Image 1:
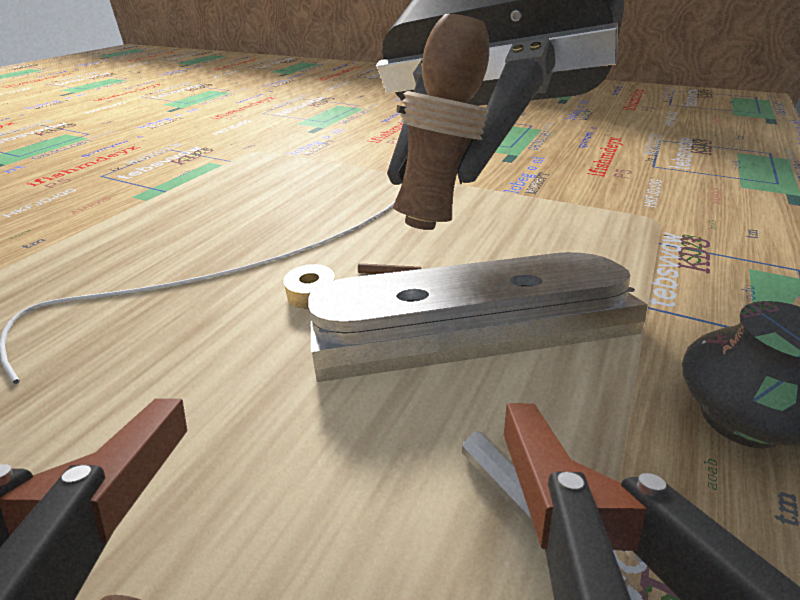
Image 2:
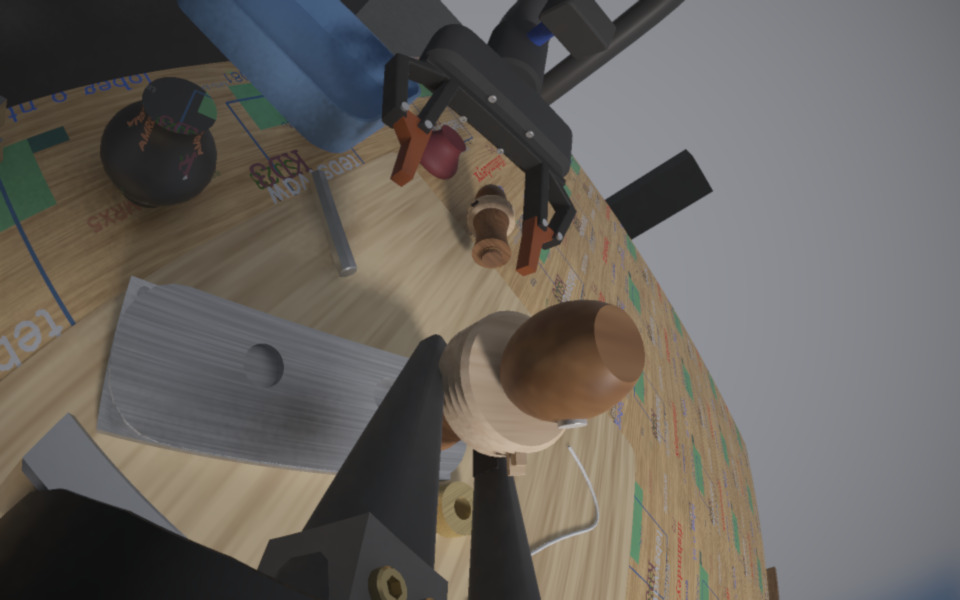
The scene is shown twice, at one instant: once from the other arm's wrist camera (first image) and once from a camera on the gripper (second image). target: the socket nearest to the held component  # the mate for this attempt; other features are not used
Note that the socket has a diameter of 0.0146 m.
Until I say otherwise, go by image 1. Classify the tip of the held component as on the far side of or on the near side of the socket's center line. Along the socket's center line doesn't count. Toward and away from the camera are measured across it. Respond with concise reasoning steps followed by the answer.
Image 1: tip at (419, 225), socket at (412, 295)
Image 2: tip at (423, 413), socket at (389, 396)
Let g be the gap along the axis, d the offset away from image 1's camera, and s the offset to the right in image 1
s ≈ 4.7 mm
In image 1 it looks 30.0 mm out along the axis: 0.92 g + 0.39 d = 30.0
In image 2 it looks 7.3 mm across the axis (down is positive): 0.88 d - 0.47 s = 7.3
Solving: g = 28.0 mm, d = 10.8 mm
=> Far side

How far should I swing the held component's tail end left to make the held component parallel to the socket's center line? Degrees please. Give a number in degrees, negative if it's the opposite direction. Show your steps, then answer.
Tip at (419, 225)
50 mm back along its center line: (446, 103)
If it were straight, that would be at (413, 101)
The difference has a component of 32.3 px right
At about 2.54 px/mm, that's 32.3 / 2.54 = 12.7 mm
Its tail end leans asin(12.7 / 50) = 15° that way, so its tip points left
=> 15
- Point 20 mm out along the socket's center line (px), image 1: (410, 251)
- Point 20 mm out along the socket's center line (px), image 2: (423, 390)
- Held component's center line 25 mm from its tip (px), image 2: (464, 399)
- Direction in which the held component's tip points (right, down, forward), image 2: [-0.56, 0.36, 0.75]
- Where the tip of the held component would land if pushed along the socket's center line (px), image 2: (373, 418)
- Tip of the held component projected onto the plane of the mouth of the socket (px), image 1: (422, 285)

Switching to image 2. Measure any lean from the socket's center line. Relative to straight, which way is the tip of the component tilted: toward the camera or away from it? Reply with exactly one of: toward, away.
away

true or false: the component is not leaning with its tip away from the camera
false

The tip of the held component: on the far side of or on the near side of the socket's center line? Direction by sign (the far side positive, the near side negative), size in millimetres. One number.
-9.0

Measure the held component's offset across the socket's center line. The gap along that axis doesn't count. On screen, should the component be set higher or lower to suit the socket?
higher
